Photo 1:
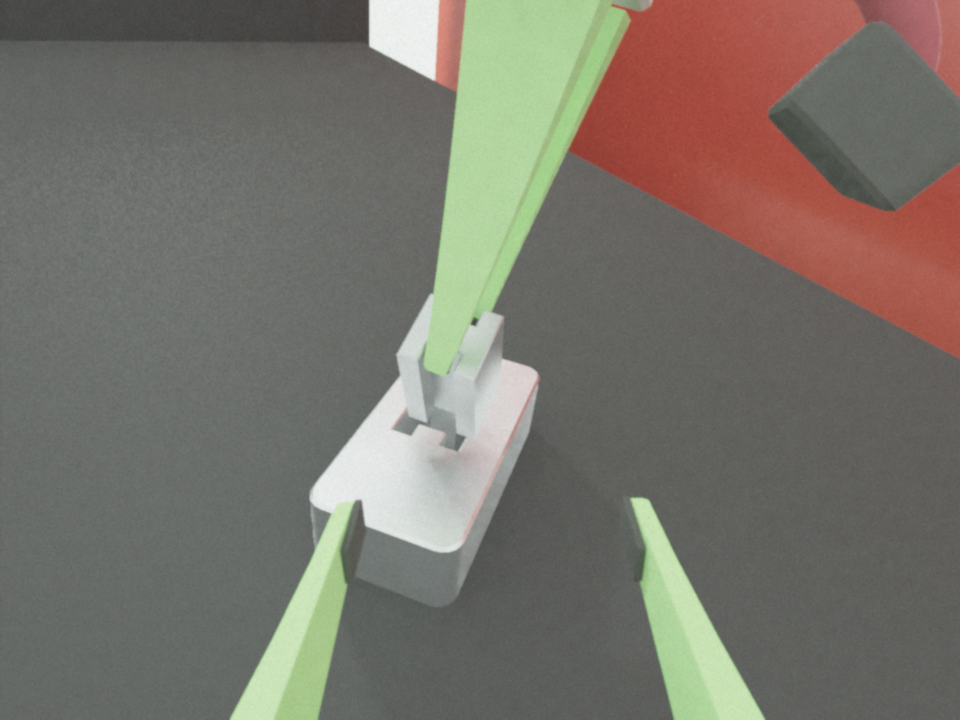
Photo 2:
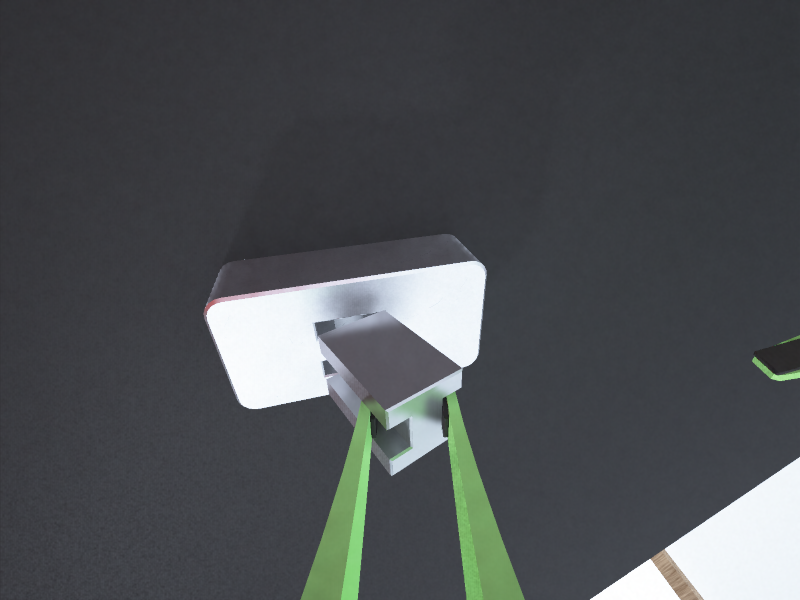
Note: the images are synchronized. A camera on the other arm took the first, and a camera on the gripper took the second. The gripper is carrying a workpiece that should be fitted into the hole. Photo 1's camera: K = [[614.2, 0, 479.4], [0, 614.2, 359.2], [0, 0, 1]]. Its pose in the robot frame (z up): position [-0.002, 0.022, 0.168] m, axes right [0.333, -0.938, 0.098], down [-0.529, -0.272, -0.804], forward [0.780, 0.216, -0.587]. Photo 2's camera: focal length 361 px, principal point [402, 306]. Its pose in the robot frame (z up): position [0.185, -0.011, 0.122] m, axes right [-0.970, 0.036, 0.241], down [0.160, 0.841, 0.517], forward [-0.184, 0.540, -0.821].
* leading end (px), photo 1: [455, 399]
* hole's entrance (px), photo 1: [438, 417]
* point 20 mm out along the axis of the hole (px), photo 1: [441, 380]
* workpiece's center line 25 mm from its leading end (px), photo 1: [453, 365]
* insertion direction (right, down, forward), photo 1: [-0.10, 0.80, 0.59]
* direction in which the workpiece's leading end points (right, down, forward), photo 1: [0.00, 0.55, 0.84]
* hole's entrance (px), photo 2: [353, 345]
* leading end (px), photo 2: [355, 351]
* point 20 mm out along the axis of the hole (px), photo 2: [360, 376]
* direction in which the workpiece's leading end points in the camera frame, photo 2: [-0.58, -0.39, 0.72]
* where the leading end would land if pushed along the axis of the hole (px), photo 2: [351, 333]
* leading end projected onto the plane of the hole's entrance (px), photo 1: [453, 422]
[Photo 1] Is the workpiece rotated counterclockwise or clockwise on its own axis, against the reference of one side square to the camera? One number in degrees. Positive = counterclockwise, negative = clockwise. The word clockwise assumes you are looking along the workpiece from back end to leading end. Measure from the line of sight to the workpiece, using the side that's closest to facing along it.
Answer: -26
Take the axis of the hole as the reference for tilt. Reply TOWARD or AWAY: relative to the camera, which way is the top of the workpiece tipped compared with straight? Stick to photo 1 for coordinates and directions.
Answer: TOWARD
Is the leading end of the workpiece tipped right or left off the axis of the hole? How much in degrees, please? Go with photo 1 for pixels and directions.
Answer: right, 5°
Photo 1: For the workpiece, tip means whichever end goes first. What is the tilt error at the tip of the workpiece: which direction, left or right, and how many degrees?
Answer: Right, 5°
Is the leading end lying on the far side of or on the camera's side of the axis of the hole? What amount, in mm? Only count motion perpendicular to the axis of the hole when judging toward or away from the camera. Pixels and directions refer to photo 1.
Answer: camera's side, 2 mm
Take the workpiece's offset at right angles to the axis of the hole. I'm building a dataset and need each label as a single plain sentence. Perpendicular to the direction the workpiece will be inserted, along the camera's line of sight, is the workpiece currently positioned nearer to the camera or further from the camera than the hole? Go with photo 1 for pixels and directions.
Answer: It is positioned nearer to the camera.
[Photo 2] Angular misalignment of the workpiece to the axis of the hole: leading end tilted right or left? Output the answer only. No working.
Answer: left
